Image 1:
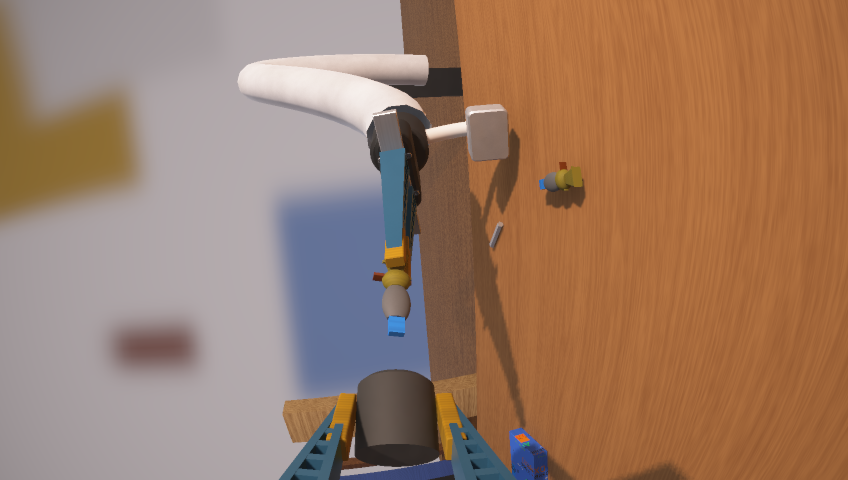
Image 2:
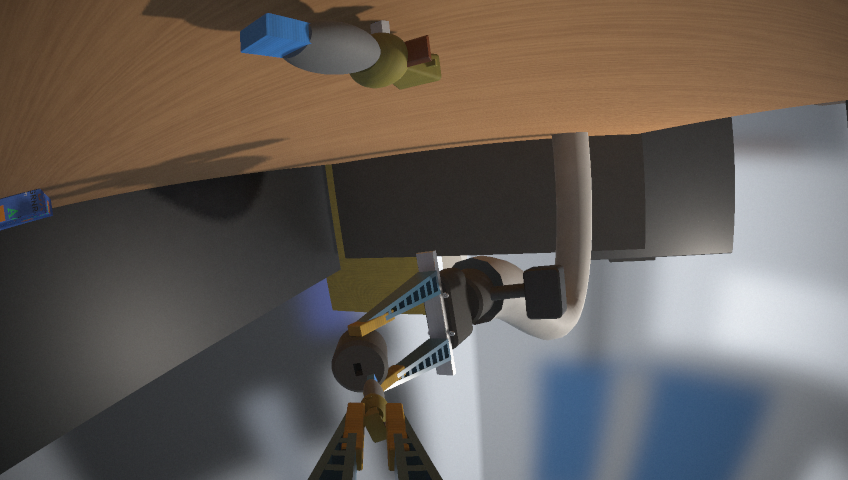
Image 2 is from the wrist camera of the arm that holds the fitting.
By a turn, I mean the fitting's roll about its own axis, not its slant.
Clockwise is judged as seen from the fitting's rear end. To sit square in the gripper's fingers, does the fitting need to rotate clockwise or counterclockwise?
Clockwise
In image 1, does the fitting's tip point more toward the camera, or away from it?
Toward
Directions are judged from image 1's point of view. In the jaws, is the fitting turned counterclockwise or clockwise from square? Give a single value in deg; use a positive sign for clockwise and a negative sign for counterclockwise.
22.2
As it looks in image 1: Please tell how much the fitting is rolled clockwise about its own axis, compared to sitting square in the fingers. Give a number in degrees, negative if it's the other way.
22.2
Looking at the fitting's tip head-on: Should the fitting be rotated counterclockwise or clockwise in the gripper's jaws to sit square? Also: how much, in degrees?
Counterclockwise, 22.2°
